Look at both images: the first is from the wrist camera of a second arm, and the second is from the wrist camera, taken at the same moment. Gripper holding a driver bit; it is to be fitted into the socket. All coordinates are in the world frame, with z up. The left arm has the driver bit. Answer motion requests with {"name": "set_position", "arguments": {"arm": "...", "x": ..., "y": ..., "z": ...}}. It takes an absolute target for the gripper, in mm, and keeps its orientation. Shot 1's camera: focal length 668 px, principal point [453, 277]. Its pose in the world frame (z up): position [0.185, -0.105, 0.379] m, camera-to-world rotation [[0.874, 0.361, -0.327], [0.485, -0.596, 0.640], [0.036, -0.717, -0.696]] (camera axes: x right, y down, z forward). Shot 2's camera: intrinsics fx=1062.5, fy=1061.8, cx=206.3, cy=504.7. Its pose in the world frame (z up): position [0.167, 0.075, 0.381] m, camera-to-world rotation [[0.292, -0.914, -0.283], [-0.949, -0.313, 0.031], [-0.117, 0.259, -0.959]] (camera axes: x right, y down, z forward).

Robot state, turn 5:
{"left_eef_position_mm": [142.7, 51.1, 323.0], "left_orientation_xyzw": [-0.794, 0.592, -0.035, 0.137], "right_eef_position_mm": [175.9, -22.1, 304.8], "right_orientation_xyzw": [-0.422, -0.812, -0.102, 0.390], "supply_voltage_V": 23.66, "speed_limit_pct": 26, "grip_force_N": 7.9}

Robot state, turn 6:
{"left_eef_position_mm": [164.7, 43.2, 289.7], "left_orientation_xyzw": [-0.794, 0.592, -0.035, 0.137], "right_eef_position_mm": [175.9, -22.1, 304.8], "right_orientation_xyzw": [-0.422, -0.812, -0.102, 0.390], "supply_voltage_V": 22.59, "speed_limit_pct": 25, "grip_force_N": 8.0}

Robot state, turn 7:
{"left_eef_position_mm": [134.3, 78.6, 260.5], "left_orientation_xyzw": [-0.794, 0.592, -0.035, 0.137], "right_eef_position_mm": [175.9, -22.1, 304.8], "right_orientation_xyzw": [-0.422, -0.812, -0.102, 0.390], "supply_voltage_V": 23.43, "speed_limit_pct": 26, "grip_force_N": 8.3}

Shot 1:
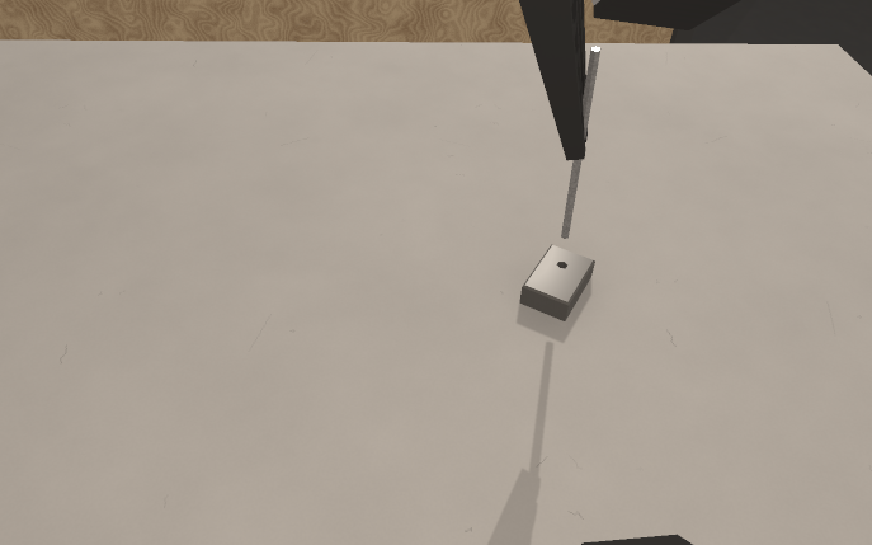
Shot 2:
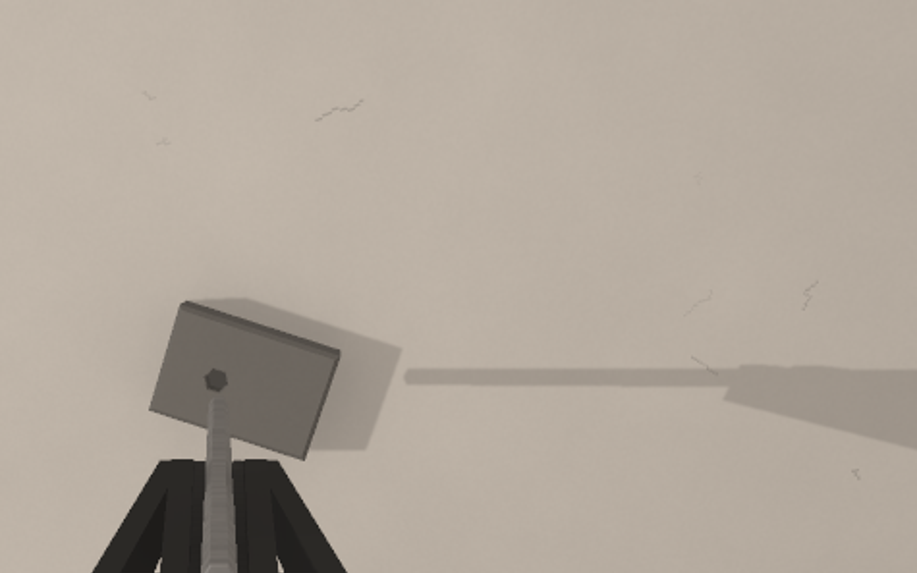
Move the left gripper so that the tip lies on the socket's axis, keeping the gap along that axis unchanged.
{"name": "set_position", "arguments": {"arm": "left", "x": 134.9, "y": 81.0, "z": 260.5}}
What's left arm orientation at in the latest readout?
[-0.794, 0.592, -0.035, 0.137]
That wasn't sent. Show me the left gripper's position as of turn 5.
[142.7, 51.1, 323.0]
